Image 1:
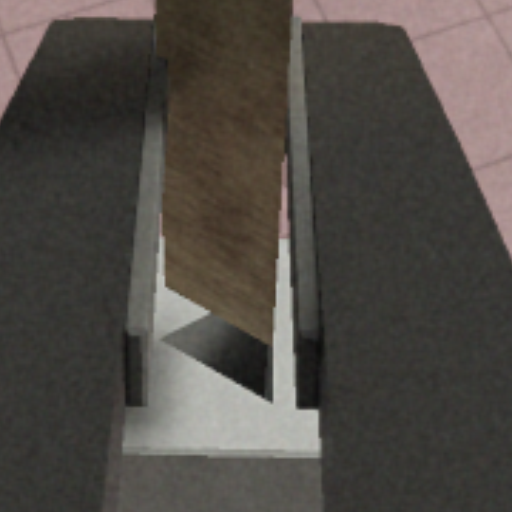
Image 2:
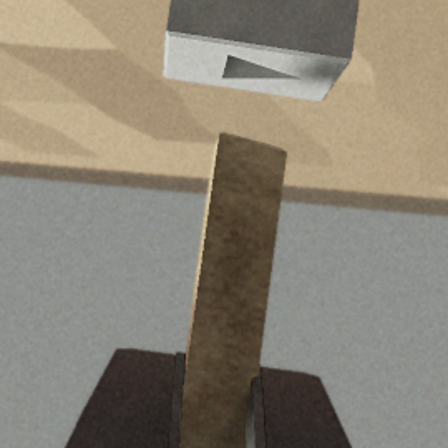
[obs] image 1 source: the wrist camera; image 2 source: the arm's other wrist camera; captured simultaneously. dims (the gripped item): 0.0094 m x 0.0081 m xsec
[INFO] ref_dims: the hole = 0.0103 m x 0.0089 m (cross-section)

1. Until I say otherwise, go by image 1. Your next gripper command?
It's lined up and straight, so slide it straight in.
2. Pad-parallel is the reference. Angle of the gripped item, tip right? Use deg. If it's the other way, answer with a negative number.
0
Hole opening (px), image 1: (234, 340)
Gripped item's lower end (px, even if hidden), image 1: (236, 290)
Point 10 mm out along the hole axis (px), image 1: (236, 279)
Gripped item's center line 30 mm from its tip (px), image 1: (242, 66)
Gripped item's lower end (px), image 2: (240, 141)
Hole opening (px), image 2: (250, 71)
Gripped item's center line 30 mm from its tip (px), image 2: (204, 408)
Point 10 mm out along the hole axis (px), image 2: (238, 156)
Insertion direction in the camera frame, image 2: [0.14, -0.98, 0.12]
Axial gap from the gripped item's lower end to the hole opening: 8.3 mm
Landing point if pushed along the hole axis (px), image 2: (250, 71)
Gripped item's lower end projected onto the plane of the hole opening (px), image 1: (234, 340)
